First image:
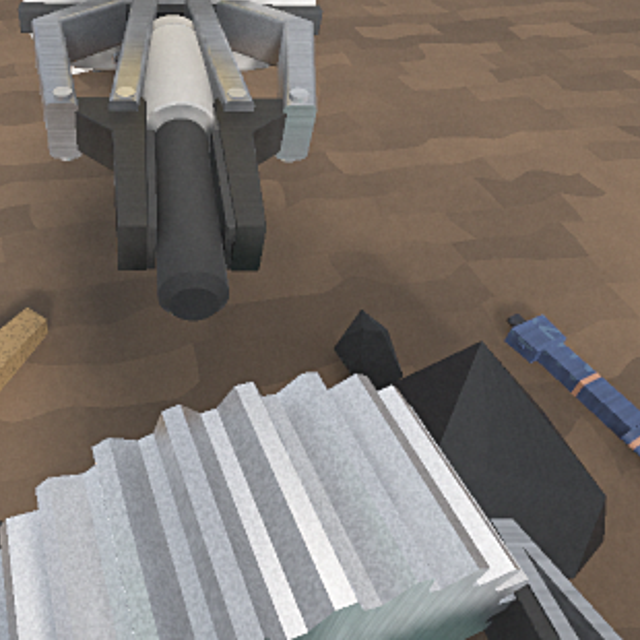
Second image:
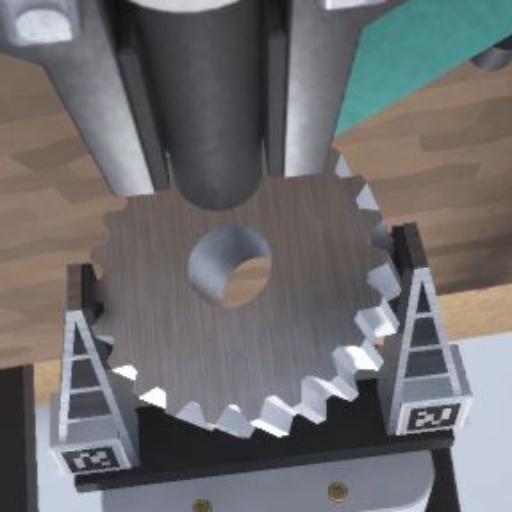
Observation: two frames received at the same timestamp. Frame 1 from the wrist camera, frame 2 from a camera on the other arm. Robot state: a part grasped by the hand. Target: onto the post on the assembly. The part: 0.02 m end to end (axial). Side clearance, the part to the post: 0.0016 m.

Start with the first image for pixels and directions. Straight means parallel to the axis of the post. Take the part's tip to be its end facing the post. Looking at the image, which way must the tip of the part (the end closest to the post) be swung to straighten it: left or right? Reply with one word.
right

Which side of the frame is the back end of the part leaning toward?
Right

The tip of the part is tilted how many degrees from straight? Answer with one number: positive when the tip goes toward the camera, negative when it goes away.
+2°

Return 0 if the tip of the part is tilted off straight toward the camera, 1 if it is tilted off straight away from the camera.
0

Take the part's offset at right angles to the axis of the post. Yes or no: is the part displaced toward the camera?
Yes

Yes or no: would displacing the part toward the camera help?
No

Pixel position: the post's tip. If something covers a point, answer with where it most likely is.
(194, 304)

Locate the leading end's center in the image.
(212, 512)

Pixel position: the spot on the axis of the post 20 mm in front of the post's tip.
(203, 410)

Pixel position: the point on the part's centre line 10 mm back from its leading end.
(243, 599)

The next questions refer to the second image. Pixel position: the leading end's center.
(229, 265)

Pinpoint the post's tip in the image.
(218, 176)

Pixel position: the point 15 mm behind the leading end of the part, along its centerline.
(252, 288)

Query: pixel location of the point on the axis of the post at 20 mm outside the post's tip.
(225, 228)

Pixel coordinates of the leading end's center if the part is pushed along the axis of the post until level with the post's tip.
(219, 183)

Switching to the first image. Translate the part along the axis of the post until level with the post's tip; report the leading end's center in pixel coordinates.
(194, 300)

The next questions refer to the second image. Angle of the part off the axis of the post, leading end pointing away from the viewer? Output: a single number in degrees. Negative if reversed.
0
